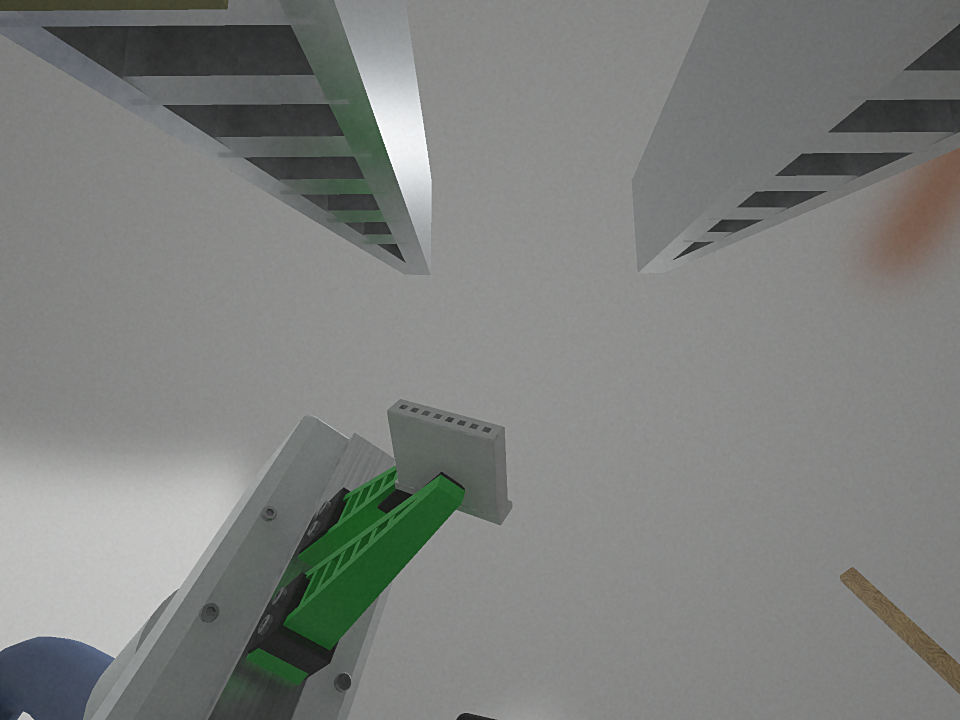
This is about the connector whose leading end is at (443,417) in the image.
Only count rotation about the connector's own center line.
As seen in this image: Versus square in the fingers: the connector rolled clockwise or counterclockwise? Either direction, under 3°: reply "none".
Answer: clockwise
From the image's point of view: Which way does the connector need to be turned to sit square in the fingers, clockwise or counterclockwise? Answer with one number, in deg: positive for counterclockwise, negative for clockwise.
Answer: 18
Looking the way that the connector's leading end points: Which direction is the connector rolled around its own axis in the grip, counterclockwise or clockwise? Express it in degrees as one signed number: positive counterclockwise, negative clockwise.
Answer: 18
